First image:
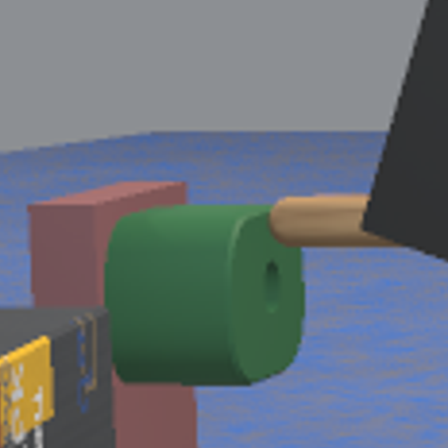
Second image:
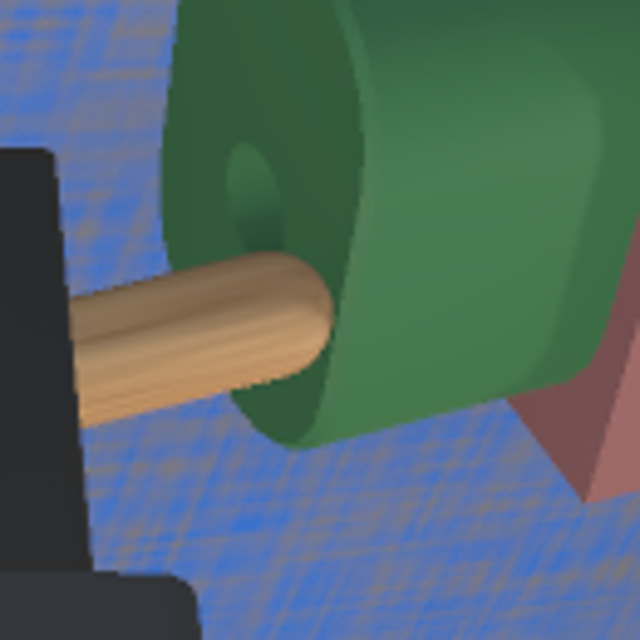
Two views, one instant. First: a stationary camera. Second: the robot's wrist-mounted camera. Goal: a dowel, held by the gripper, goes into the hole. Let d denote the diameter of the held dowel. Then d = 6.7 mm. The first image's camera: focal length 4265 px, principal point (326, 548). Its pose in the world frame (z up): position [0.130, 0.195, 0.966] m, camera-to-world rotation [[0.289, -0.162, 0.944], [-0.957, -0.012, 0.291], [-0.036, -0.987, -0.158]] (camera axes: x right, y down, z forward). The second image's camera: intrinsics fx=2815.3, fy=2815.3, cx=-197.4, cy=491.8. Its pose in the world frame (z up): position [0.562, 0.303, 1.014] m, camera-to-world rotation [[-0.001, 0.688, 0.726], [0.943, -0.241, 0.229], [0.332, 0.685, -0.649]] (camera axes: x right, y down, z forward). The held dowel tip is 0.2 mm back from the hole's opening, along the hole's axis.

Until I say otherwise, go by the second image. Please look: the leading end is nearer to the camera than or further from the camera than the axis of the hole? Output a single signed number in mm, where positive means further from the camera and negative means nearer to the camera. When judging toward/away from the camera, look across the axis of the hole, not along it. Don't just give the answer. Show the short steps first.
The second image: leading end at (324, 300), hole at (255, 205)
The first image: leading end at (269, 222), hole at (272, 287)
Let g be the gap along the axis, d the offset away from the second image's camera, and s the offset downward in the second image
s ≈ 5.9 mm
In the second image it looks -2.4 mm out along the axis: 0.92 g + 0.4 d - 0.01 s = -2.4
In the first image it looks -8.5 mm across the axis (down is positive): 0.62 d - 0.78 s = -8.5
Solving: g = 0.2 mm, d = -6.3 mm
Final answer: -6.3

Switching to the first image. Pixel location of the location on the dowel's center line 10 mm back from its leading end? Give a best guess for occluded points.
(342, 221)

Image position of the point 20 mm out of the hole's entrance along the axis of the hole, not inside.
(418, 286)

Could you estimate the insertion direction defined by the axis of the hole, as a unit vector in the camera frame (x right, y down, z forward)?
[-0.96, -0.01, 0.29]

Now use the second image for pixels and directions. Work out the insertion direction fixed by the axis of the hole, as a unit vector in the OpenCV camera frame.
[0.94, -0.24, 0.23]

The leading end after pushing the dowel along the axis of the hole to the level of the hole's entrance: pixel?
(327, 300)

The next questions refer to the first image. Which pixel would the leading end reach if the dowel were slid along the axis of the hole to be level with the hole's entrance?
(268, 222)

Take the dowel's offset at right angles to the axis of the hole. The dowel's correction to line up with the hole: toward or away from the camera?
Away
